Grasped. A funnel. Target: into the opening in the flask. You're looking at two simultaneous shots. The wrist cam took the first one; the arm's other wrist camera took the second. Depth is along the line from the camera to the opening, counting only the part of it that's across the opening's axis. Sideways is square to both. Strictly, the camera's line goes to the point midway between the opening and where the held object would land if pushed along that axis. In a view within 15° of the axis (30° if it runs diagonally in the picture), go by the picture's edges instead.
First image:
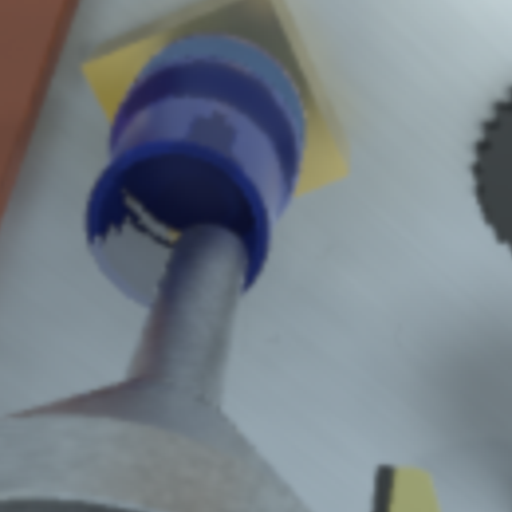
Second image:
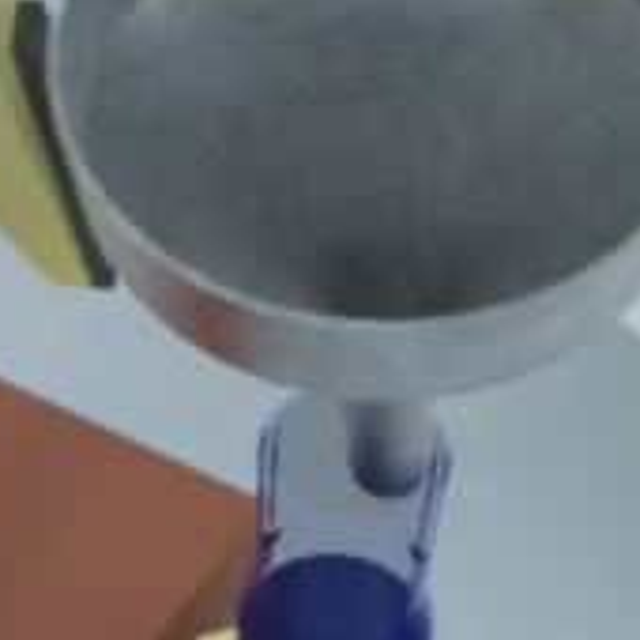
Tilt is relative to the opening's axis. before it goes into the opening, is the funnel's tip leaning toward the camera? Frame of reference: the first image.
yes
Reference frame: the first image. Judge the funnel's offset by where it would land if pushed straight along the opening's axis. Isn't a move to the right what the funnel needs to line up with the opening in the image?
No
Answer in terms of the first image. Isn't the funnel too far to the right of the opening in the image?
Yes
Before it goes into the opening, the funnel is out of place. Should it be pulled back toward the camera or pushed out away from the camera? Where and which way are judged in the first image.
Pulled back
